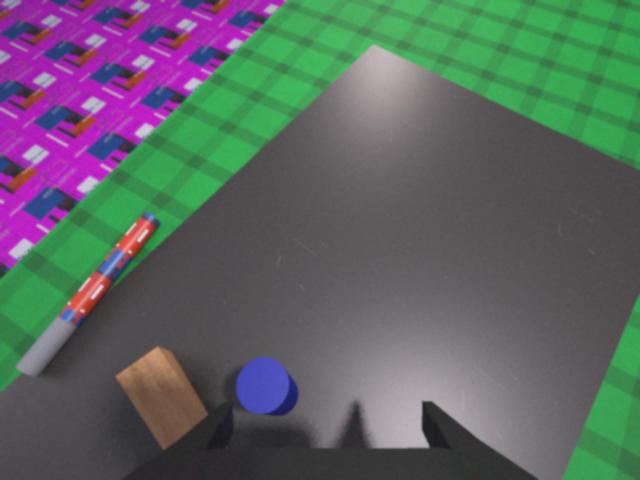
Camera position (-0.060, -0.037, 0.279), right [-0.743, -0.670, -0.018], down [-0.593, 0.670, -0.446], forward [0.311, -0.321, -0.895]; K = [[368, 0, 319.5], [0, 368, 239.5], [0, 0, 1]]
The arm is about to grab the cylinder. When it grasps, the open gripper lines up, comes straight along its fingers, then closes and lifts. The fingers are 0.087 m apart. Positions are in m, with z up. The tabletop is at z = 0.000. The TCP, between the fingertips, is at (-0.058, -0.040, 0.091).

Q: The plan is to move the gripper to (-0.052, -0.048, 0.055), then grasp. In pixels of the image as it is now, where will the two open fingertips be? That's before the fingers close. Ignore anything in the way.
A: (251, 398) and (407, 397)

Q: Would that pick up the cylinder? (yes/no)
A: no

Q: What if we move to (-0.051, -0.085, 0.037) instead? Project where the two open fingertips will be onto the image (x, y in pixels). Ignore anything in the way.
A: (298, 351) and (434, 350)

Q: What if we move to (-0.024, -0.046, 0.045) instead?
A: (221, 367) and (364, 366)

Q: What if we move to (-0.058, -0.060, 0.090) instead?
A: (264, 381) and (445, 380)

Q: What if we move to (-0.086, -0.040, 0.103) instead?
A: (273, 467) and (486, 466)

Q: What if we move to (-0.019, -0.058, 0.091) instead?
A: (209, 330) and (379, 329)

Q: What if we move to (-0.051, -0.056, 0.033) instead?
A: (266, 388) and (406, 387)

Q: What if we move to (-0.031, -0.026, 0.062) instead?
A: (194, 400) and (354, 399)

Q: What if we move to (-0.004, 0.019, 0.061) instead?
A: (95, 432) and (259, 431)
